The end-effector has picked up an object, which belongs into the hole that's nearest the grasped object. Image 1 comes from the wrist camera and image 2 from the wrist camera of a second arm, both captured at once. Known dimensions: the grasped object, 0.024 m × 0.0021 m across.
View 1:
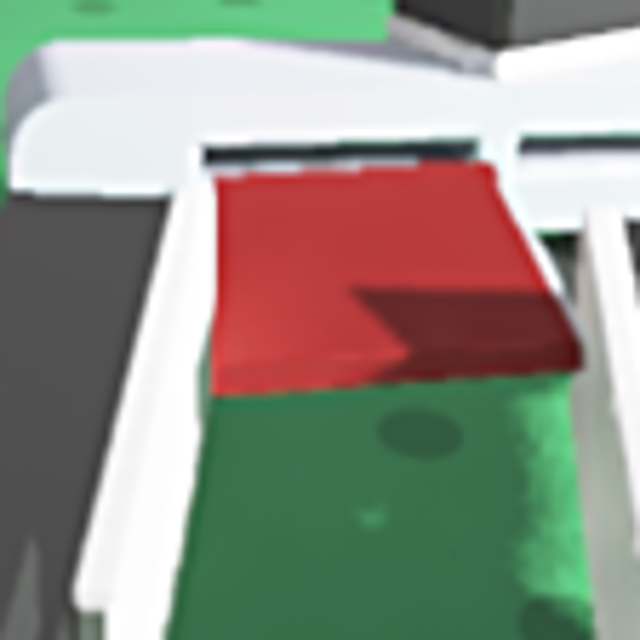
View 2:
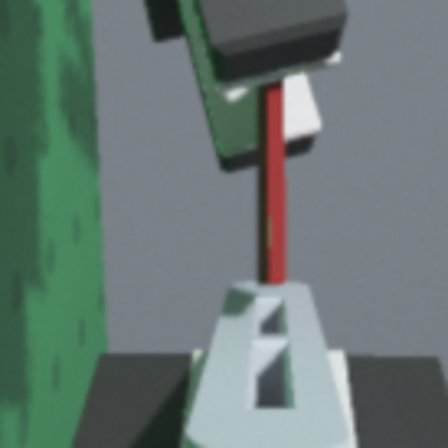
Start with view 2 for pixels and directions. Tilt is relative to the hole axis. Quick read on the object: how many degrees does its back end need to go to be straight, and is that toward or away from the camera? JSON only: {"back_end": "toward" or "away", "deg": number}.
{"back_end": "toward", "deg": 10}

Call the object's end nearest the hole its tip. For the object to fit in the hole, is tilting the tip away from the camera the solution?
Yes

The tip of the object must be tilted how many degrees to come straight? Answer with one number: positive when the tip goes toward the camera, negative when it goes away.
-10°
